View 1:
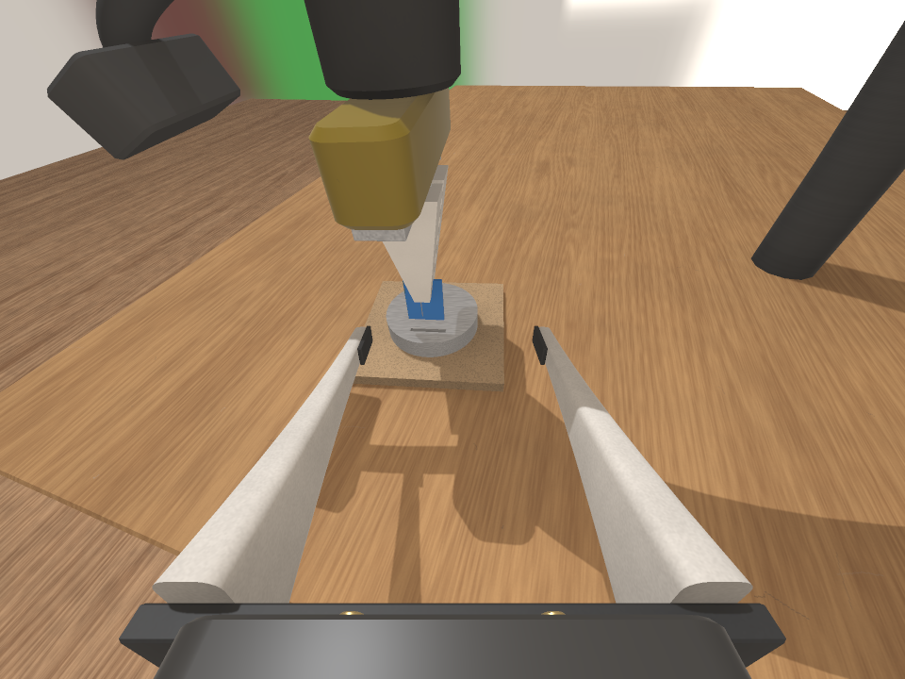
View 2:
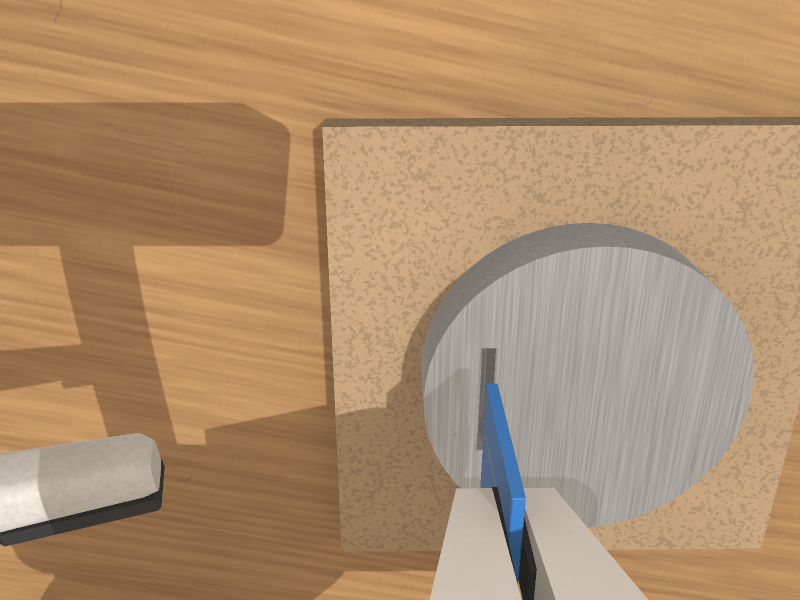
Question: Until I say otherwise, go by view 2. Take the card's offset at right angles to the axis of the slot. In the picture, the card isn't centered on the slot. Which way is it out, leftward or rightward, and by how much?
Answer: Leftward, 1 mm

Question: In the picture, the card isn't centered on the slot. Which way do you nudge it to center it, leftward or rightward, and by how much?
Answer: Rightward, 1 mm
